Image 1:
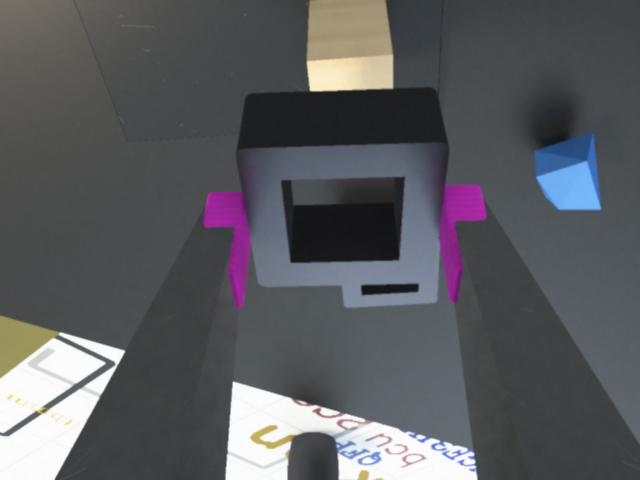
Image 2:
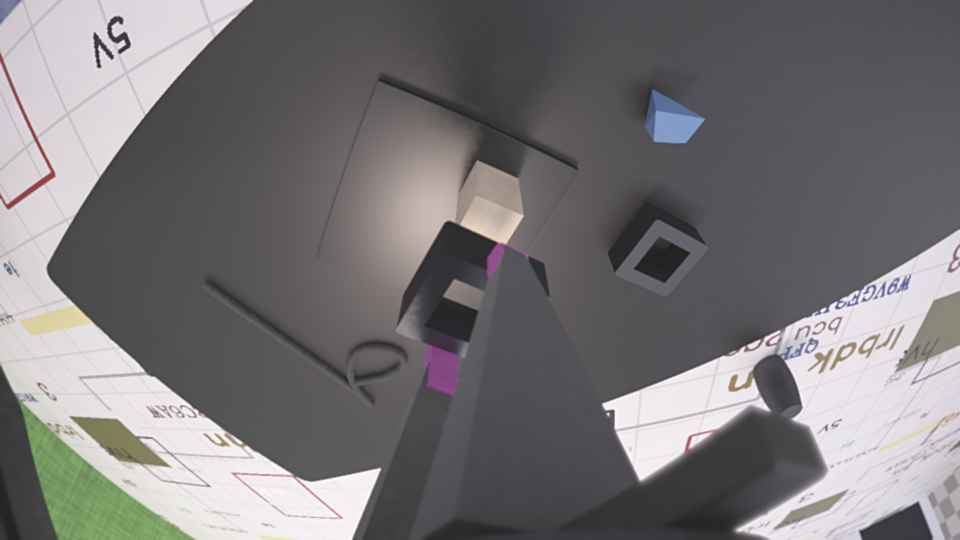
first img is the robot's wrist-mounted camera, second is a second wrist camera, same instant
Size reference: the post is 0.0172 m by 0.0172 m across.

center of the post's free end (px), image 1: (352, 95)
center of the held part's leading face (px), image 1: (342, 165)
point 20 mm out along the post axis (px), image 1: (354, 154)
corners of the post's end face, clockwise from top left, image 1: (306, 61), (392, 54), (393, 125), (315, 131)
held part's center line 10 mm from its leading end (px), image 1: (343, 204)
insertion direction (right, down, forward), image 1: [0.01, -0.72, 0.70]
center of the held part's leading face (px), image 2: (471, 280)
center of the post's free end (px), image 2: (488, 225)
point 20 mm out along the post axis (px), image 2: (489, 262)
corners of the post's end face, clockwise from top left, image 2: (476, 195), (523, 215), (499, 253), (454, 235)
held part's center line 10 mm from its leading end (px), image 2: (471, 305)
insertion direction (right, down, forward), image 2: [0.00, -0.62, 0.78]
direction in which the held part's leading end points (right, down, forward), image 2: [0.00, -0.62, 0.78]
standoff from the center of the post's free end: 28.3 mm
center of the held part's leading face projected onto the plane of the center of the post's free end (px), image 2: (473, 226)
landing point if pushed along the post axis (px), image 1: (340, 77)

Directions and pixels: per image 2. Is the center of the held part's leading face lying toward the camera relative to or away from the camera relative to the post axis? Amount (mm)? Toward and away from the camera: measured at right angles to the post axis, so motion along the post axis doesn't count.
0.1 mm away

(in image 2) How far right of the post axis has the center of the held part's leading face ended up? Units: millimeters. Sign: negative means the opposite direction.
-5.0

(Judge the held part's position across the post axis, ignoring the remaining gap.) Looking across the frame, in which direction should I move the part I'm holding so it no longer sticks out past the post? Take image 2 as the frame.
To the right.

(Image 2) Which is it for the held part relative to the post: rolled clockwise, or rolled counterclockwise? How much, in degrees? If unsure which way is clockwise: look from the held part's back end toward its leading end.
3 degrees clockwise

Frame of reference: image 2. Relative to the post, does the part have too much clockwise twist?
Yes.

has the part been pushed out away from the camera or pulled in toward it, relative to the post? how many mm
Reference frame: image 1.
pulled in toward the camera, 4.4 mm
